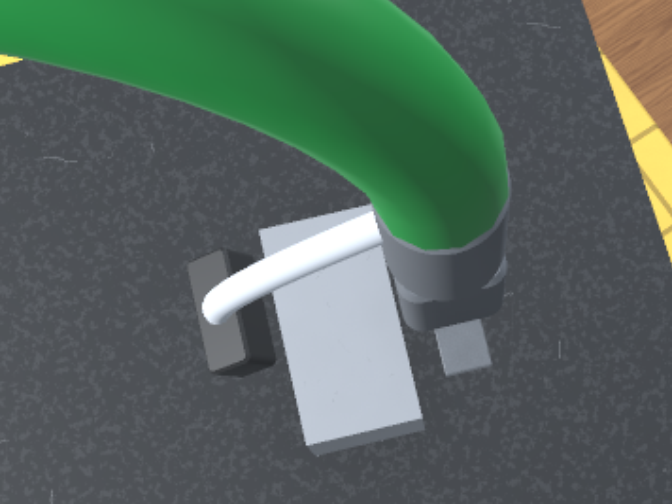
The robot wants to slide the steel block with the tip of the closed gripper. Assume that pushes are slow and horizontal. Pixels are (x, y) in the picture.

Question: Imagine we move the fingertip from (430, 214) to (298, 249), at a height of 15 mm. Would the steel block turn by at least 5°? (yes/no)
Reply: yes

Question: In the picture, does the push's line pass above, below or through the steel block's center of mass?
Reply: Above it

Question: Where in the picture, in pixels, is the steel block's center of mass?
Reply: (343, 331)

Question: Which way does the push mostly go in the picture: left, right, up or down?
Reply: left
